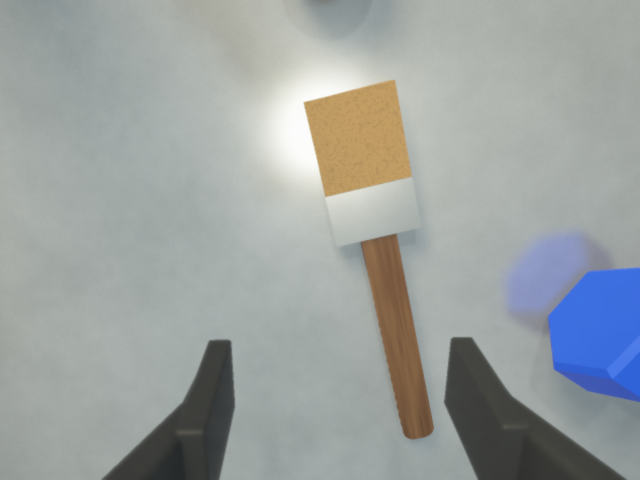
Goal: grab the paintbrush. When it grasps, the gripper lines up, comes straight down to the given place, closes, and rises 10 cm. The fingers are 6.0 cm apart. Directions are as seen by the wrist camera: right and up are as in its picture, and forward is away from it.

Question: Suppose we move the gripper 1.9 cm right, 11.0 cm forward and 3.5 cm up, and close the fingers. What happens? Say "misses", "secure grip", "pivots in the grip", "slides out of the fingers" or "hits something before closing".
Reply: secure grip
